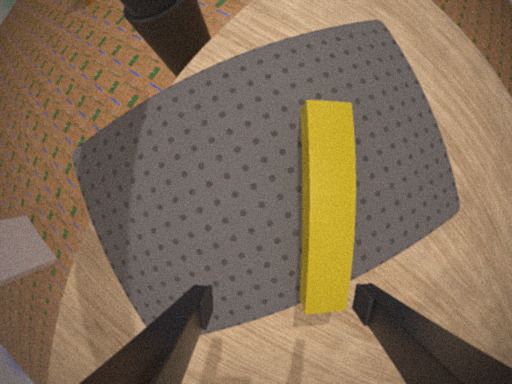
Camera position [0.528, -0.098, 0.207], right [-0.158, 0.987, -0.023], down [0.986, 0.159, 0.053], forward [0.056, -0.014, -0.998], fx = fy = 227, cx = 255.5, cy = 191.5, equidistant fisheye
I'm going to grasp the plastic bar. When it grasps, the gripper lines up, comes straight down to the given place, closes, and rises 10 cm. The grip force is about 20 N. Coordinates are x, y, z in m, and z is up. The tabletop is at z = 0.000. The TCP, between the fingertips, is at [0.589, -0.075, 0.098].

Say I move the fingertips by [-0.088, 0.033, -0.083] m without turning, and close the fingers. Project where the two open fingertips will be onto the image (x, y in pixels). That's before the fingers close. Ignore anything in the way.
[285, 158] and [369, 162]

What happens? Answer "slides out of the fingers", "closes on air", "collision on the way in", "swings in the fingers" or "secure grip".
secure grip

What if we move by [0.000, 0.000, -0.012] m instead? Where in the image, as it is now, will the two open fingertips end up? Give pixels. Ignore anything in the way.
[217, 287] and [346, 286]

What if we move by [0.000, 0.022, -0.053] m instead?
[256, 268] and [354, 266]

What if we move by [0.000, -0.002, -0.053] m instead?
[224, 263] and [326, 263]

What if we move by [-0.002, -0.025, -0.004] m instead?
[173, 280] and [312, 286]
